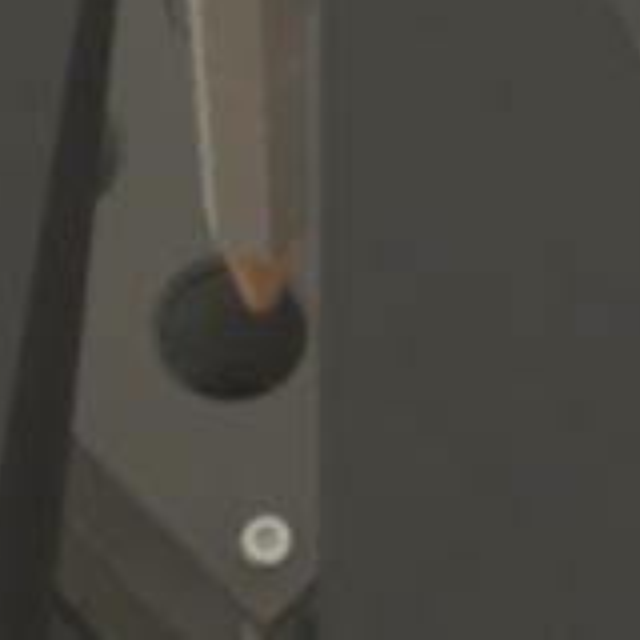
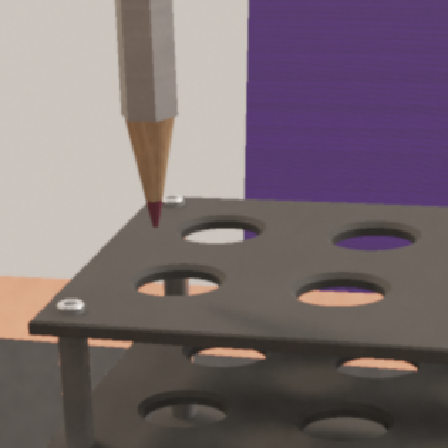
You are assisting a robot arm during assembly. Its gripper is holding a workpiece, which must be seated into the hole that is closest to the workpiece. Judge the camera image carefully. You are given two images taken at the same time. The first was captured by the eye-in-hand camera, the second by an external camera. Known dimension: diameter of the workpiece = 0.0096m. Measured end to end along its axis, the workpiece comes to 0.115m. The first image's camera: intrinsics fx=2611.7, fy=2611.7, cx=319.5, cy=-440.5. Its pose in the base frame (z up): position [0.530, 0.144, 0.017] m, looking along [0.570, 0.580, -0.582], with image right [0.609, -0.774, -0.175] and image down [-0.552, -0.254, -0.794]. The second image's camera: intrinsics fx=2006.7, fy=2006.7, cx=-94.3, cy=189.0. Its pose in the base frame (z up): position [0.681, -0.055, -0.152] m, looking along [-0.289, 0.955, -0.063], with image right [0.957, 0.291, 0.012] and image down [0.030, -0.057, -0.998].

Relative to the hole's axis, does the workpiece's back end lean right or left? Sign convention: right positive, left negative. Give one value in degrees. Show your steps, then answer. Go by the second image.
Leading end at (155, 226)
30 mm back along its center line: (145, 47)
If it were straight, that would be at (145, 48)
The difference has a component of 0.4 px right
At about 6.32 px/mm, that's 0.4 / 6.32 = 0.1 mm
Its back end leans asin(0.1 / 30) = 0° that way
Final answer: 0
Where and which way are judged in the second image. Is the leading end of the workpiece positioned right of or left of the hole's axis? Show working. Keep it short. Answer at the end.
Leading end at (155, 226), hole at (177, 279)
Gap along the axis ≈ 11.1 mm
Pushed straight in, it lands at (159, 290)
Its miss has a component of 19.1 px left
Scale that way ≈ 6.06 px/mm
Offset = 19.1 / 6.06 = 3.2 mm
Final answer: Left
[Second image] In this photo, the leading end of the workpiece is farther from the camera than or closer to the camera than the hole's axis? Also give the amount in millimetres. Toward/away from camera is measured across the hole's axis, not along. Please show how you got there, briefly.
The second image: leading end at (155, 226), hole at (177, 279)
The first image: leading end at (262, 321), hole at (233, 327)
Let g be the gap along the axis, d the offset away from the second image's camera, and s the offset to the right in the second image
s ≈ -3.1 mm
In the second image it looks 8.8 mm out along the axis: 0.94 g + 0.34 d = 8.8
In the first image it looks 2.7 mm across the axis (right is positive): -0.86 d + 0.52 s = 2.7
Solving: g = 11.2 mm, d = -5.0 mm
Final answer: Closer, 5.0 mm
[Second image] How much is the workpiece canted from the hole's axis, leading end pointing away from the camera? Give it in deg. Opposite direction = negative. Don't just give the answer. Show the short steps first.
Leading end at (155, 226)
30 mm back along its center line: (145, 47)
If it were straight, that would be at (145, 48)
The difference has a component of 0.4 px farther from the camera
At about 1.41 px/mm, that's 0.4 / 1.41 = 0.3 mm
Its back end leans asin(0.3 / 30) = 1° that way, so its leading end points closer to the camera
Final answer: -1
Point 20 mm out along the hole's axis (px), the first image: (228, 222)
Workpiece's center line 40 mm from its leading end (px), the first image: (250, 82)
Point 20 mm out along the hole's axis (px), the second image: (171, 164)
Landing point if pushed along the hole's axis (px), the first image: (264, 377)
